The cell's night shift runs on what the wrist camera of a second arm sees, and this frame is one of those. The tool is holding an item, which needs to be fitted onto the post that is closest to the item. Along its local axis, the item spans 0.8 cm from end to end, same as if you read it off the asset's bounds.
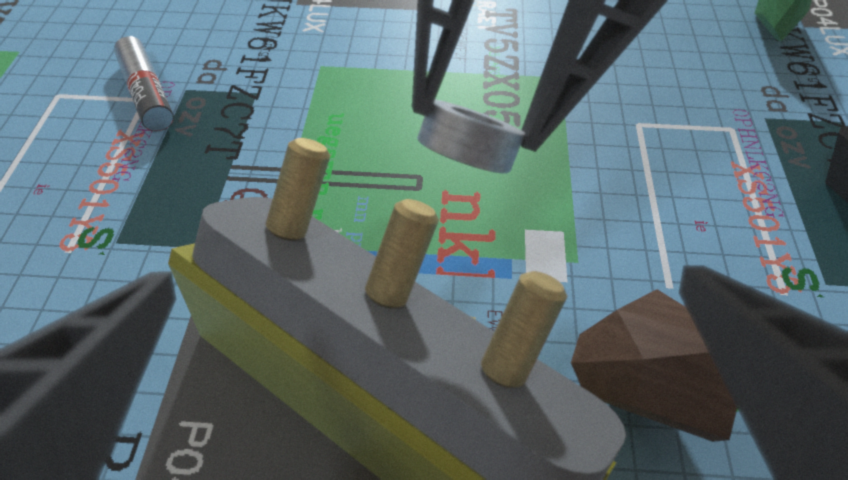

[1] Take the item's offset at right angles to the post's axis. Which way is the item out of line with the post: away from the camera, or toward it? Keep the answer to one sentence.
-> It is out of line toward the camera.

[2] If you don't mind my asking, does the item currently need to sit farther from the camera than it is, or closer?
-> farther

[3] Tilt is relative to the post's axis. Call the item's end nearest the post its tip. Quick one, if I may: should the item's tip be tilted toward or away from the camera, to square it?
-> Away

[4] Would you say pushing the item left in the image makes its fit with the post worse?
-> No

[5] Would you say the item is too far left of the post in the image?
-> No
